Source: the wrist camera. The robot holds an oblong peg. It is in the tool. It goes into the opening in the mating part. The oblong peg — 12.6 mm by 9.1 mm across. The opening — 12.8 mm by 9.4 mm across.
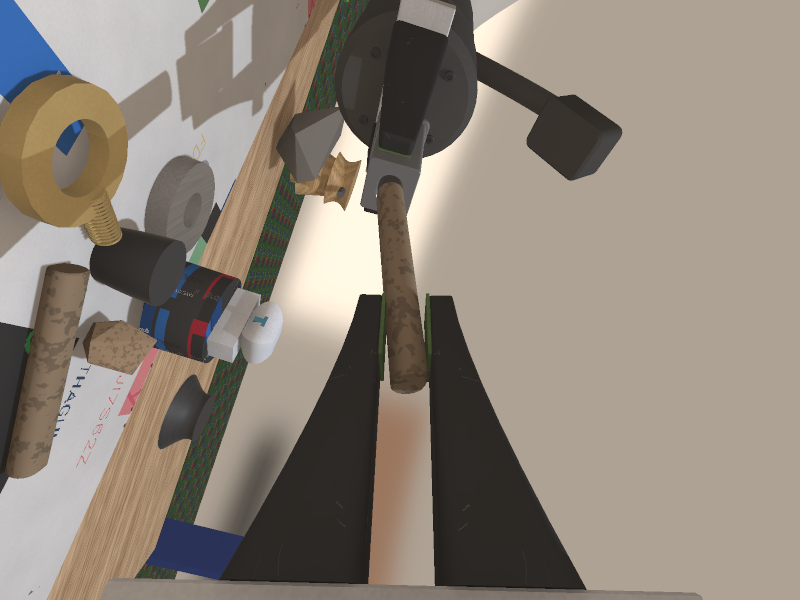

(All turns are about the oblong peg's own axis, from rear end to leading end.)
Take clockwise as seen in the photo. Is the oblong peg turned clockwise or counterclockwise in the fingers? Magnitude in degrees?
12 deg clockwise

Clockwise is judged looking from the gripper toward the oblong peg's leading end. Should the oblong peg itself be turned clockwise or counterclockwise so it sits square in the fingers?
counterclockwise

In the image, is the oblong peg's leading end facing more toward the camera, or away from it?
away
